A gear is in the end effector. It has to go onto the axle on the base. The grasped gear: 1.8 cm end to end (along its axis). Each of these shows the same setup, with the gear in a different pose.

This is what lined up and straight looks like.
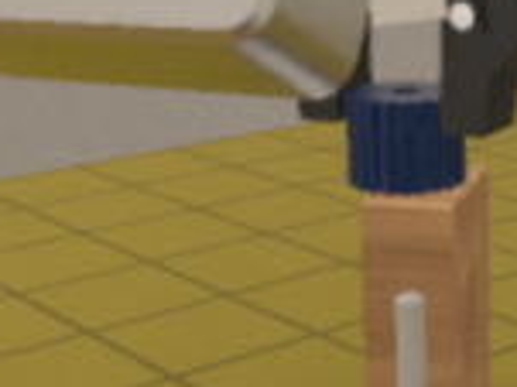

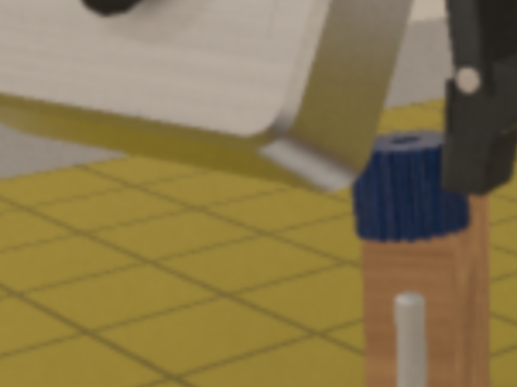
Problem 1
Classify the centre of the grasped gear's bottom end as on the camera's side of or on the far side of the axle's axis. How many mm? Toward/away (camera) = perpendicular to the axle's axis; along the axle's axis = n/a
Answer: far side, 3 mm
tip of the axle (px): [410, 296]
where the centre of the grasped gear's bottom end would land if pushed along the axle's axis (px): [415, 291]
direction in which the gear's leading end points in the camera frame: [0.08, 0.98, 0.19]

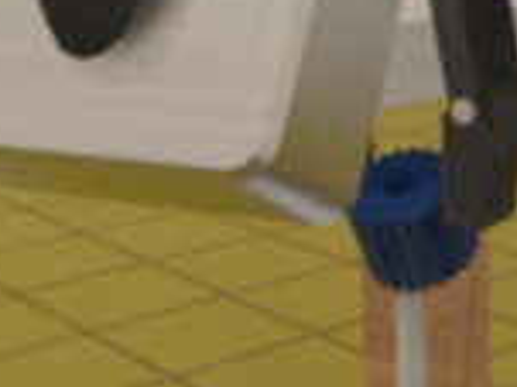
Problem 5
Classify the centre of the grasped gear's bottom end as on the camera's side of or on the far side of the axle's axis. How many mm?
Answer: far side, 2 mm
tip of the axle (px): [410, 296]
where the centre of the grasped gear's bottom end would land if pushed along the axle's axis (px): [424, 292]
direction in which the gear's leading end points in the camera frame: [0.23, 0.74, 0.63]

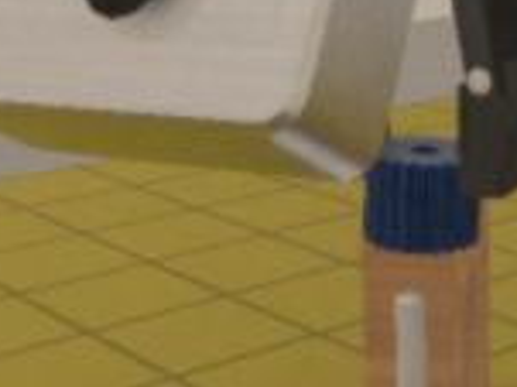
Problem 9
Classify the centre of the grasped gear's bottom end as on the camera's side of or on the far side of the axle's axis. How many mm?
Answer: far side, 4 mm
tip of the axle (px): [410, 296]
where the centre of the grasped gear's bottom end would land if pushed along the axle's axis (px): [422, 290]
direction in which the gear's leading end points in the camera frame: [-0.04, 0.96, 0.26]

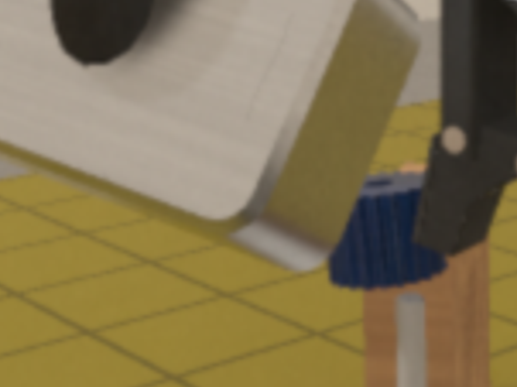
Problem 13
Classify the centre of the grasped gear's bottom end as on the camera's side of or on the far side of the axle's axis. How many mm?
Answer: camera's side, 5 mm
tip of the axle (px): [410, 296]
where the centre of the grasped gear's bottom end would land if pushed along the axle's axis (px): [389, 305]
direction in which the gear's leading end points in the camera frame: [0.10, 0.98, 0.18]

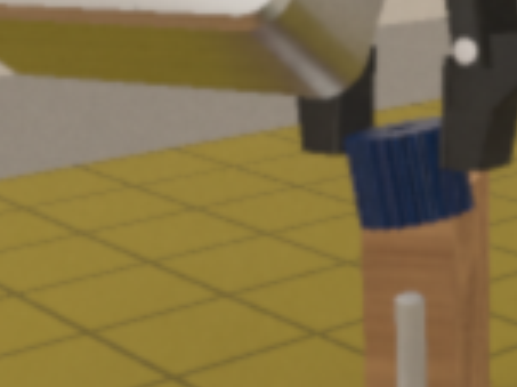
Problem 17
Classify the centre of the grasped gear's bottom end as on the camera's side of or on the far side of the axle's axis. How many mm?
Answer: far side, 3 mm
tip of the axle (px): [410, 296]
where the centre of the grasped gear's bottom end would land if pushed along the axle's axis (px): [419, 292]
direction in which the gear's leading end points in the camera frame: [0.17, 0.97, 0.15]
